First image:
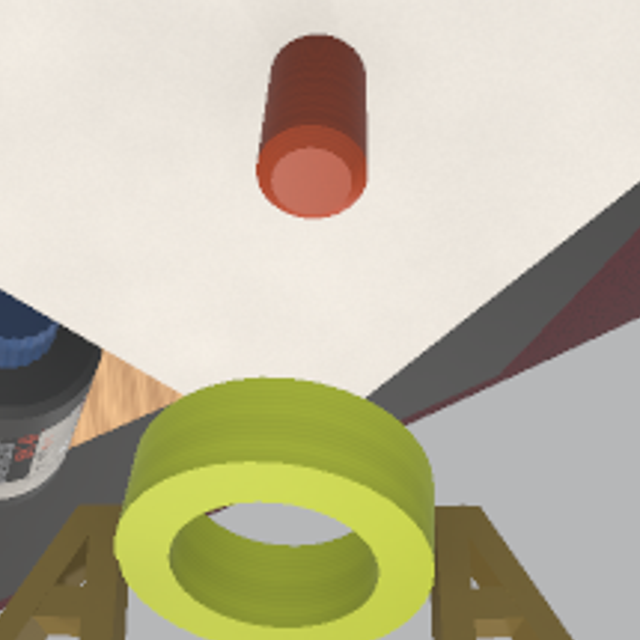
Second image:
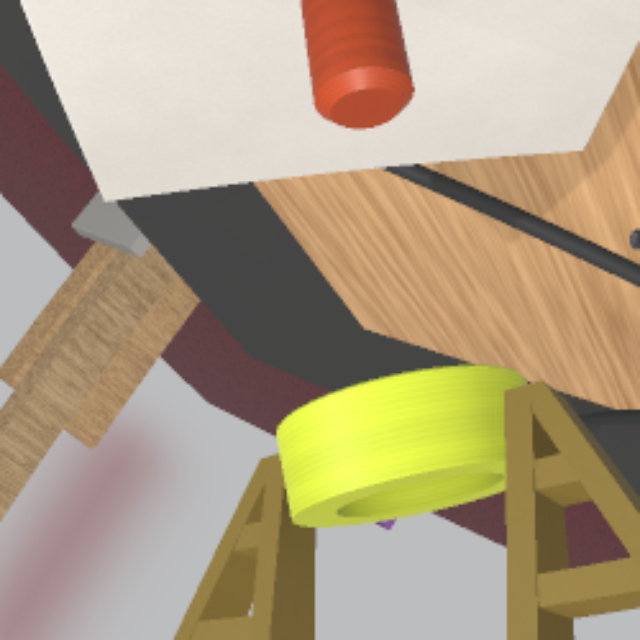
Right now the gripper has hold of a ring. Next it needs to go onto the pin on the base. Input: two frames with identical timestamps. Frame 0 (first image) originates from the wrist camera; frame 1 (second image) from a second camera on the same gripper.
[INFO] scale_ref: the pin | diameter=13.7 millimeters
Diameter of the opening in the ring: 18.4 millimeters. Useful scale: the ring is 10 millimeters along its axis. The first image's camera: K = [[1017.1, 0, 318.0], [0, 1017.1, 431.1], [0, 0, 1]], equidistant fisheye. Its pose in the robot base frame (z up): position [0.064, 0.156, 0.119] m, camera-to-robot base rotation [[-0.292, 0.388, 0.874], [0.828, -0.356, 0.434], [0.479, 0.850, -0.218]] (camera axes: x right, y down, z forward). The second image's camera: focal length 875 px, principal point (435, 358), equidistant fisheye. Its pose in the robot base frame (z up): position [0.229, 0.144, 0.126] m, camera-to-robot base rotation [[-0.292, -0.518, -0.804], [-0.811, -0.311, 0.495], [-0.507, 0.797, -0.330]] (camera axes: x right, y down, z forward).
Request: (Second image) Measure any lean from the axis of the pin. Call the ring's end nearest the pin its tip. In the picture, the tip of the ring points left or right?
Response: left
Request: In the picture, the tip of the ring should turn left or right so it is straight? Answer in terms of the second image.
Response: right
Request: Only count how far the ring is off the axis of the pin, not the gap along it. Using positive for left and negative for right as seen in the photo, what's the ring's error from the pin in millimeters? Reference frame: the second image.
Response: +1.9 mm
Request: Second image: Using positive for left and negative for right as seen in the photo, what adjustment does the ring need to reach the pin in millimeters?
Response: -1.9 mm
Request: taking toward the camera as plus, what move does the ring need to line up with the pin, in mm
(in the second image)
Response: -5.4 mm
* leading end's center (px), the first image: (283, 485)
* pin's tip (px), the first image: (311, 182)
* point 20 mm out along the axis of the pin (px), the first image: (305, 284)
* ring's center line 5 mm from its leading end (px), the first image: (278, 527)
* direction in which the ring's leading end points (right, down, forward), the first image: [0.07, -0.72, 0.69]
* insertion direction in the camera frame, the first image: [0.03, -0.73, 0.68]
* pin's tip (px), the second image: (366, 109)
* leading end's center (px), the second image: (401, 409)
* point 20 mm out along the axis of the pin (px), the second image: (389, 241)
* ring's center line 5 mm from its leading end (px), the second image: (411, 453)
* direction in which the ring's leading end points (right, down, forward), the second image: [-0.22, -0.93, 0.30]
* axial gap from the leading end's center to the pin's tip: 42.7 mm
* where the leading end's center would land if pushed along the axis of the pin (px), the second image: (347, 89)
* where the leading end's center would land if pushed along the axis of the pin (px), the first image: (301, 219)
